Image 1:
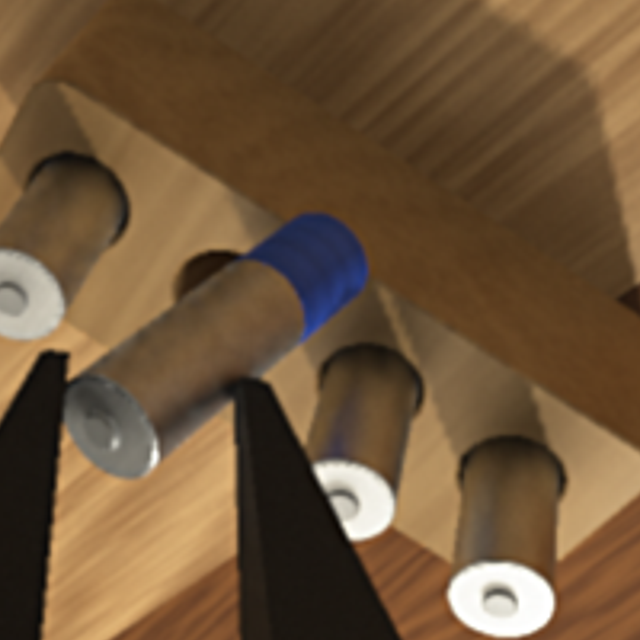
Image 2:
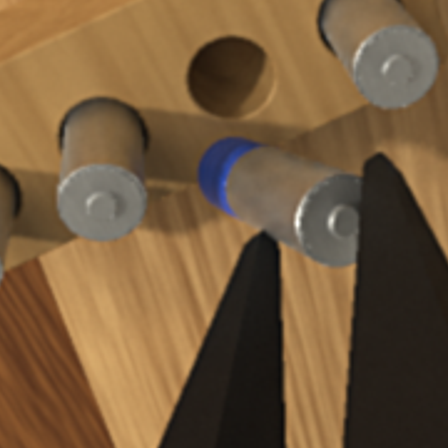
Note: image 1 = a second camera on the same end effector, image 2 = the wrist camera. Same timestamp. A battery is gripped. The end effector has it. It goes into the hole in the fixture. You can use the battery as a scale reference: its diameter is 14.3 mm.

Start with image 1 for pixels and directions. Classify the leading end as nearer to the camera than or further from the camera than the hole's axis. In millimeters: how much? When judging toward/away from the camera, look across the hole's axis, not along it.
14.2 mm nearer
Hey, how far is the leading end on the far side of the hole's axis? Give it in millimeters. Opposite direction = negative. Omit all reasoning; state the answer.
-14.2
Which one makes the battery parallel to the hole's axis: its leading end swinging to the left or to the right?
left
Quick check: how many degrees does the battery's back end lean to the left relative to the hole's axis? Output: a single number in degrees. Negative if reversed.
+20
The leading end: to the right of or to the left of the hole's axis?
right
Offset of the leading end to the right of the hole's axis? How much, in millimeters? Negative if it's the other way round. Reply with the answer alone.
+11.4
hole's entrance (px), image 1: (225, 297)
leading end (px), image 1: (324, 257)
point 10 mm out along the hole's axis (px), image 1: (209, 333)
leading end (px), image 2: (232, 173)
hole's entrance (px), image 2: (231, 79)
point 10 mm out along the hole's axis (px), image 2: (237, 98)
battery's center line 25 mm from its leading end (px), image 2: (280, 194)
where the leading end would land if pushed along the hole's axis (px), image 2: (231, 167)
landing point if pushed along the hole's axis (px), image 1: (327, 249)
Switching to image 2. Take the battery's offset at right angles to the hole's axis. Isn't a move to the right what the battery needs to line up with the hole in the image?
Yes
